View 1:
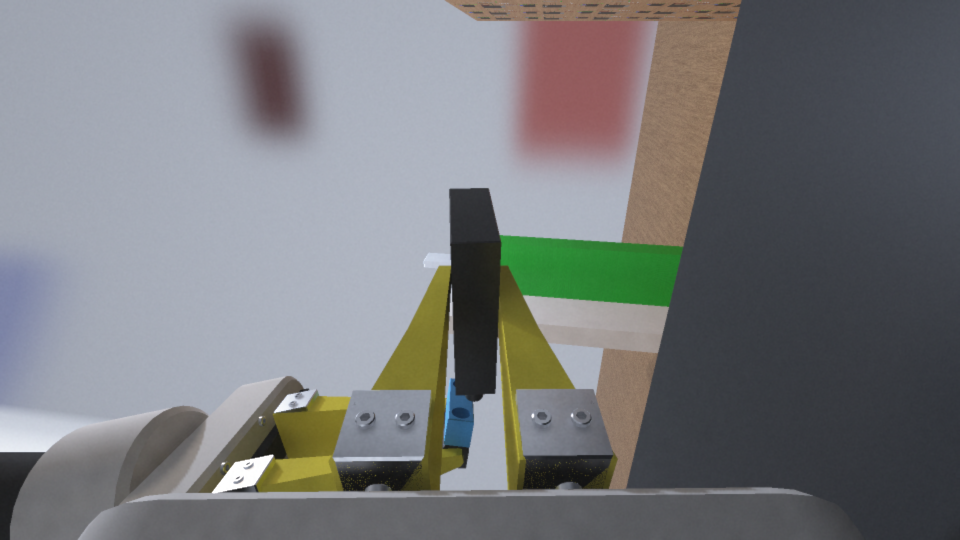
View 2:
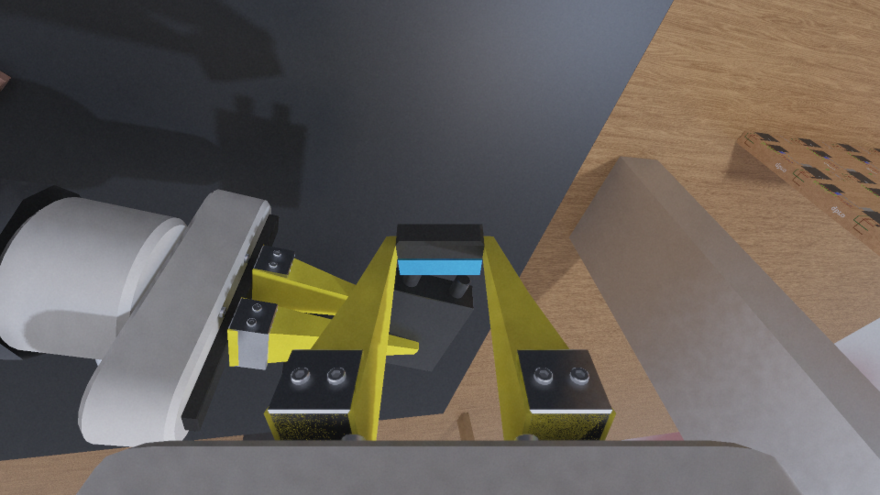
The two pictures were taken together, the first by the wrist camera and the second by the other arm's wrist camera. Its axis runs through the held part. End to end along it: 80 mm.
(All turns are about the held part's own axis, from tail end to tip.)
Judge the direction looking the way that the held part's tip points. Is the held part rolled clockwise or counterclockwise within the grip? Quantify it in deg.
3 degrees counterclockwise
